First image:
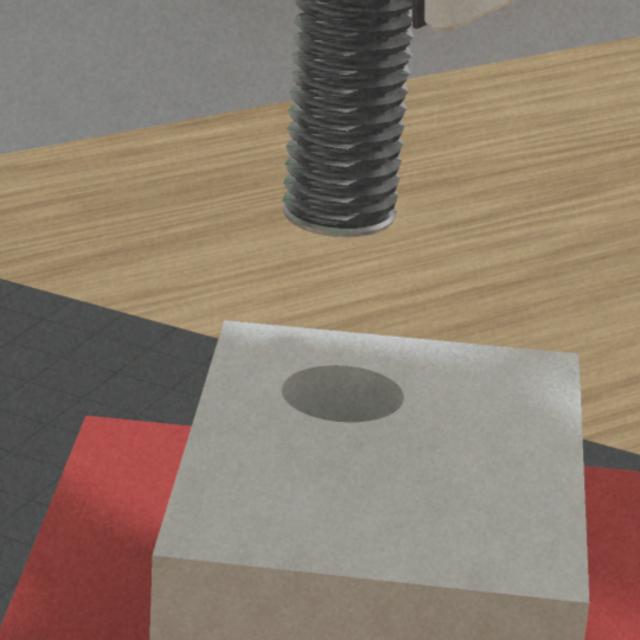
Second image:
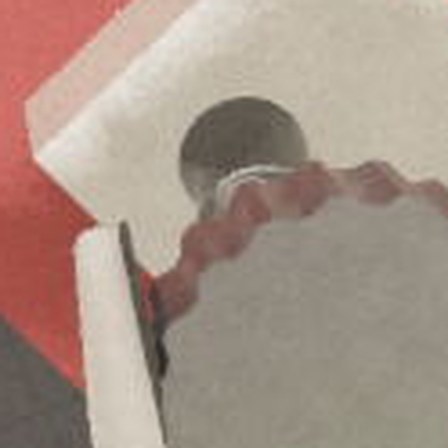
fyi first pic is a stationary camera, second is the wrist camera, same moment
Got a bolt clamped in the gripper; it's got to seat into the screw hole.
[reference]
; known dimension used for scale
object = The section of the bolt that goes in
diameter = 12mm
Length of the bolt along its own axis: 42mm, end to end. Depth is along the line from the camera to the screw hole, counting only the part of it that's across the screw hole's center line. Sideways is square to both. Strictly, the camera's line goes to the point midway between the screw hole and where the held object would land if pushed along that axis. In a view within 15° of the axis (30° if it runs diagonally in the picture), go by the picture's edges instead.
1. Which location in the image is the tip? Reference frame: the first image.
(338, 215)
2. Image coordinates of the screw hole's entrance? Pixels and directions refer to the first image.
(342, 393)
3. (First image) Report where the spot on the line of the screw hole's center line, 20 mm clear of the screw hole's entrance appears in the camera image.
(355, 220)
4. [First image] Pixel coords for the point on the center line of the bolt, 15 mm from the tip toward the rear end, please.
(349, 77)
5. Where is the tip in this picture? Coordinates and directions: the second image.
(259, 226)
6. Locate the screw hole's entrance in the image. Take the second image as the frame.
(243, 160)
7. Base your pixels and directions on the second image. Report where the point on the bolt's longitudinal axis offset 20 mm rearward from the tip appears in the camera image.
(301, 296)
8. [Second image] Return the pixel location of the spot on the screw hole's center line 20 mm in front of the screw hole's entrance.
(276, 215)
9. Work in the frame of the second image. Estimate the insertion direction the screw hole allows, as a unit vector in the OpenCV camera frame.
[-0.04, -0.35, 0.94]
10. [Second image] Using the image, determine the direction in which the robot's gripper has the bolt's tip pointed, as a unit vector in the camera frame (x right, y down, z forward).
[-0.05, -0.35, 0.94]
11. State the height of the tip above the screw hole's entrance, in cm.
2.02 cm
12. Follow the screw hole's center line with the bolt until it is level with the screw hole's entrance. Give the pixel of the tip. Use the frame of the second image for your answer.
(227, 169)
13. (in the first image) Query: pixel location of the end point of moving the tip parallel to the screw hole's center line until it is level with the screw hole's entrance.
(326, 389)
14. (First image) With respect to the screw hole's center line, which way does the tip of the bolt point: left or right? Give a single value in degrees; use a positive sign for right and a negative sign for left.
0
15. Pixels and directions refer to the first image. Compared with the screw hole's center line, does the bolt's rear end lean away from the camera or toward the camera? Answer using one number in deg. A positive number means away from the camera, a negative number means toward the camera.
0
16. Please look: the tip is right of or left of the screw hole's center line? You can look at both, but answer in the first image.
left
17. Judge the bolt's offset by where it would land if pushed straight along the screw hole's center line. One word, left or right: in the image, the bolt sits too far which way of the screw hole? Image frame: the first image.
left
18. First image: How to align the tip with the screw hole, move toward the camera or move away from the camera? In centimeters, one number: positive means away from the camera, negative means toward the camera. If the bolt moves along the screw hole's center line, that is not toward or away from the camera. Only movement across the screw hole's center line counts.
-0.05
